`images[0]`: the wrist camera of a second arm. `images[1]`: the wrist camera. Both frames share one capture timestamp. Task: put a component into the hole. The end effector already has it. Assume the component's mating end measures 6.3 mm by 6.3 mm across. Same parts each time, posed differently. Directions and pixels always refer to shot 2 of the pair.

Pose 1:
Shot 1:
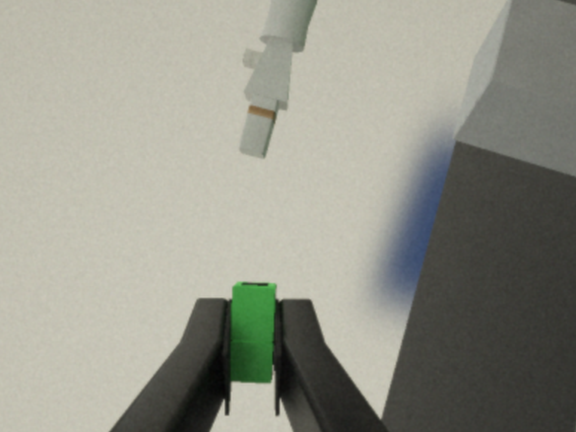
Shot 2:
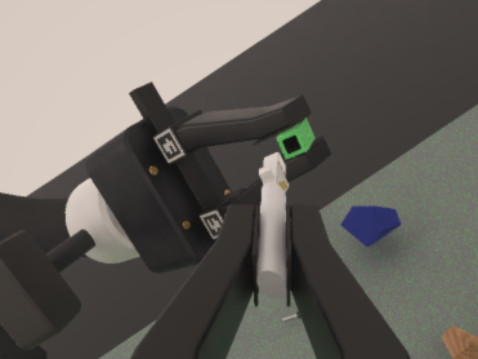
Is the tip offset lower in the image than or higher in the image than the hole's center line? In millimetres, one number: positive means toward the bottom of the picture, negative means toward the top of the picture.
-1.4

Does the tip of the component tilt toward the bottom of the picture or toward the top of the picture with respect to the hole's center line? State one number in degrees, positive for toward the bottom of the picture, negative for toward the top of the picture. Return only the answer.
-10

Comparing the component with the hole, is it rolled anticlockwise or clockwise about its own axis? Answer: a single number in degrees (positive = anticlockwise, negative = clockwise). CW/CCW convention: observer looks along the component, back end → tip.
-1

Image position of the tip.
[274, 161]

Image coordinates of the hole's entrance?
[291, 144]

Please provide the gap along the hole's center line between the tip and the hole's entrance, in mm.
30.9 mm

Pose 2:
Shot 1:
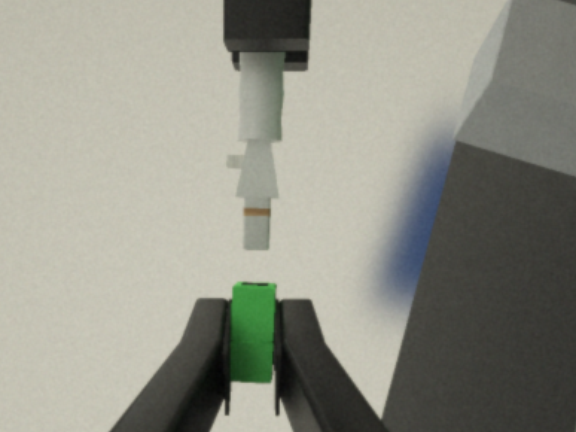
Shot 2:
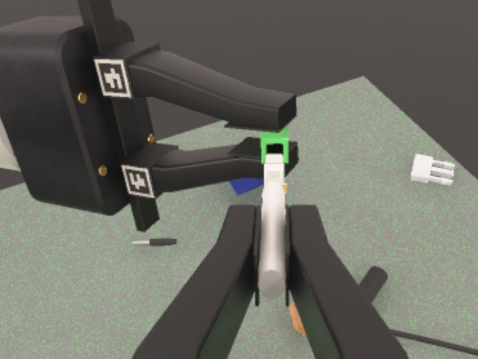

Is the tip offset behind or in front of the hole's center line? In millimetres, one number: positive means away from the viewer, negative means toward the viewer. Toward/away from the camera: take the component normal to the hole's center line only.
0.0

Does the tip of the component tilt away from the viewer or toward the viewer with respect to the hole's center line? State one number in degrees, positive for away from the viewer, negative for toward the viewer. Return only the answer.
0

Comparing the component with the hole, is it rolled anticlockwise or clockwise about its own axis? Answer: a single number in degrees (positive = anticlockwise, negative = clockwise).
0

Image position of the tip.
[274, 161]

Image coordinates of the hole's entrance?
[274, 151]

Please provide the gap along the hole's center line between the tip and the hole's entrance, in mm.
8.5 mm

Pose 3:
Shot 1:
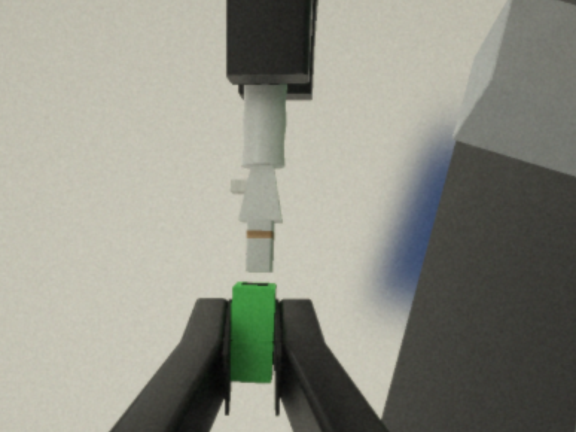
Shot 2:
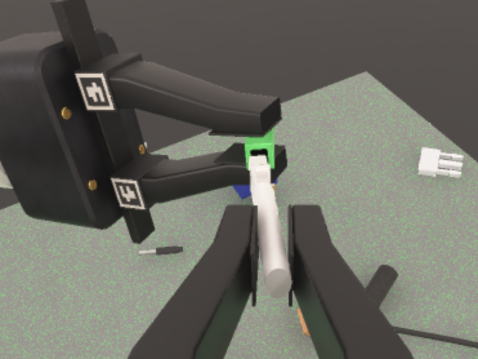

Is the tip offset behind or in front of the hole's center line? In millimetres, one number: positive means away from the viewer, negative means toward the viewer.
+1.1

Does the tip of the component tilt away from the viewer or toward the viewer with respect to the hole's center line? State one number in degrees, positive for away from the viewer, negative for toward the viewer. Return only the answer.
+1

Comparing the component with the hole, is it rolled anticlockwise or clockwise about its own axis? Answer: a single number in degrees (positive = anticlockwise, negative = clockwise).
-3

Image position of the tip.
[257, 163]

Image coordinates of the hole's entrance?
[259, 157]

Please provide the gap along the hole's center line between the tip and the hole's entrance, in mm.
3.0 mm

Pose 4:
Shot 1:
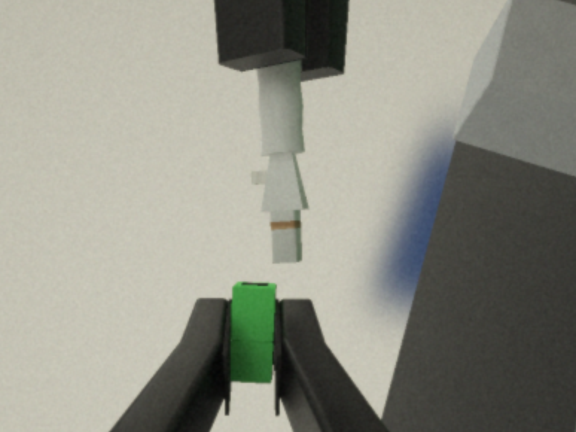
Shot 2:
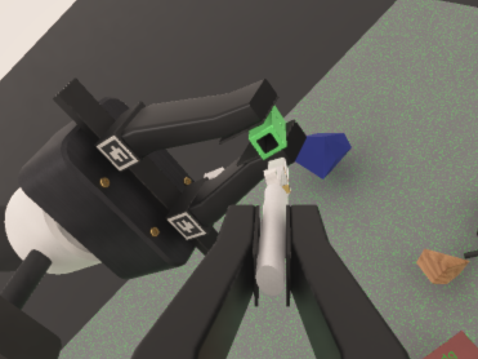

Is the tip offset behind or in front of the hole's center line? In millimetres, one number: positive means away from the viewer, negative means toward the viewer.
+6.8

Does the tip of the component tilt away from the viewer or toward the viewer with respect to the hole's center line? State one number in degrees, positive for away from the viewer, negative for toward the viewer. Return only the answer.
+4

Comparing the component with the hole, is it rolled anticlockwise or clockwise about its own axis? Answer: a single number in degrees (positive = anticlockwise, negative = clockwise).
-14

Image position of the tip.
[278, 166]

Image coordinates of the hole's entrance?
[267, 143]

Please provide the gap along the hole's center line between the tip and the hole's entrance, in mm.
5.7 mm
